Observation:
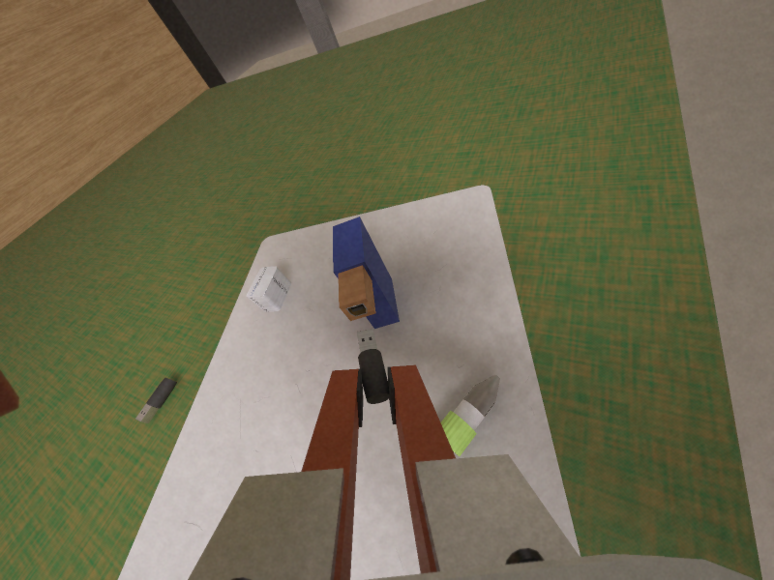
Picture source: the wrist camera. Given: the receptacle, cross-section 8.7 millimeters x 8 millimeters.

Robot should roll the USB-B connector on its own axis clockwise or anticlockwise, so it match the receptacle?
anticlockwise
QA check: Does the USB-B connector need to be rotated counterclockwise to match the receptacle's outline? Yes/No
Yes
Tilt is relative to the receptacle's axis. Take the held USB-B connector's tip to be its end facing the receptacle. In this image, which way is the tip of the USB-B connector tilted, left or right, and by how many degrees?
Left, 5 degrees
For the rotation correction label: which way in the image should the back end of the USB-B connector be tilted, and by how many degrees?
Left, 5°
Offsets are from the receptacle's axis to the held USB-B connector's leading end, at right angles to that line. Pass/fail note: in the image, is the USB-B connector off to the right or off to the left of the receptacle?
Off to the right
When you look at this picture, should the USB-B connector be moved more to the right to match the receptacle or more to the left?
left
